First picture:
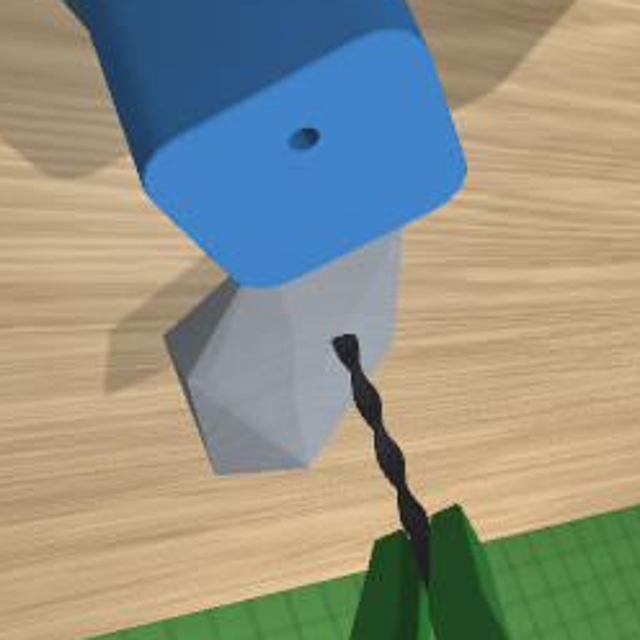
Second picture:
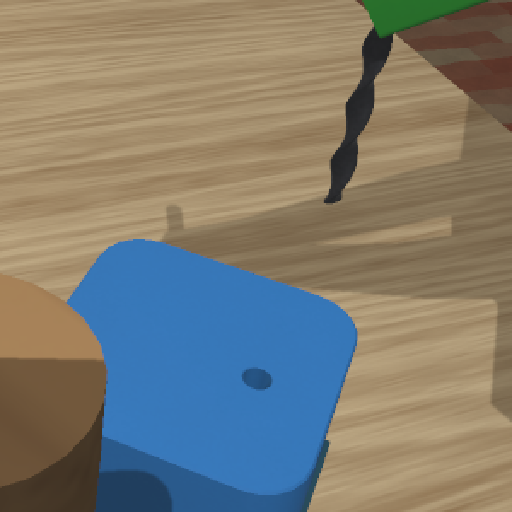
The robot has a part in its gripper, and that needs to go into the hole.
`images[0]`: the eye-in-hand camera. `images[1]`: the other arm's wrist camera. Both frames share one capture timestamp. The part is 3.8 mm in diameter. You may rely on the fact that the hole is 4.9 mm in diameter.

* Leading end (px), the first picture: [343, 337]
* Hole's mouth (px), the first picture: [304, 140]
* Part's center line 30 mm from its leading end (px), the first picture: [416, 524]
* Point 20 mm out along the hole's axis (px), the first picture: [346, 245]
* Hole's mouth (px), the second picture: [257, 378]
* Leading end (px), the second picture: [333, 199]
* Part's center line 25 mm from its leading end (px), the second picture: [376, 49]
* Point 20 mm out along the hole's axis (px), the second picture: [280, 288]
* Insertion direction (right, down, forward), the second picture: [-0.09, 0.78, 0.62]
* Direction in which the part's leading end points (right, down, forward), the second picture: [-0.10, 0.78, 0.62]
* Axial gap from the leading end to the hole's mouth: 35 mm
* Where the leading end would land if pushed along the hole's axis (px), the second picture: [286, 365]
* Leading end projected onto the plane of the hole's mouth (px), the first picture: [266, 142]
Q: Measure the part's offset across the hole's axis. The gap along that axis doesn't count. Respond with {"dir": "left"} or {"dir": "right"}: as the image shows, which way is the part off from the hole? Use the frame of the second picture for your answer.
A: {"dir": "right"}
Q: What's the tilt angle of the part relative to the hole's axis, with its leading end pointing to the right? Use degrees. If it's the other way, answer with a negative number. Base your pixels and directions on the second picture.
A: 0
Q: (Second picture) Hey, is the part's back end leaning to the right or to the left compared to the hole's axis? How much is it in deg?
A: 0°
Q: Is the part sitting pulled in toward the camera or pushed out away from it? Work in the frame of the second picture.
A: Pushed out away from the camera, 5 mm.
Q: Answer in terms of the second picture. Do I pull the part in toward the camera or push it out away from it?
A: Pull it in toward the camera, 5 mm.
